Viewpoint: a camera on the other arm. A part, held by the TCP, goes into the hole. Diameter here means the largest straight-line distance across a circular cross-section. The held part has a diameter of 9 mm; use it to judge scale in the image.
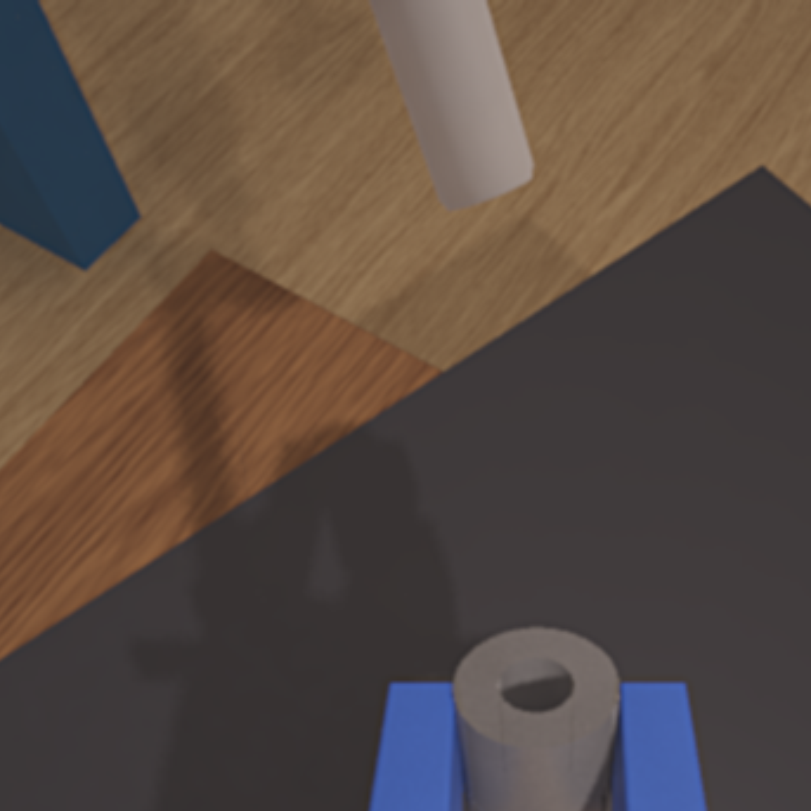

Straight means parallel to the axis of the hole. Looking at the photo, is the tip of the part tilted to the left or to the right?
To the right.
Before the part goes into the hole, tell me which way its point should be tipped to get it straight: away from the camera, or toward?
Away
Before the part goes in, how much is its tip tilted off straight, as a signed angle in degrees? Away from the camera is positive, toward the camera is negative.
-12°
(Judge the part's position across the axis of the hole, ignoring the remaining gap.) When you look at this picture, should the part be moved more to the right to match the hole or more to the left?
right
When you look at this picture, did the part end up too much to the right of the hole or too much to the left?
left
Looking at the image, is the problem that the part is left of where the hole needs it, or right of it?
It's left of it.
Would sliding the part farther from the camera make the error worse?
Yes
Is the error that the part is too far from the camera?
Yes
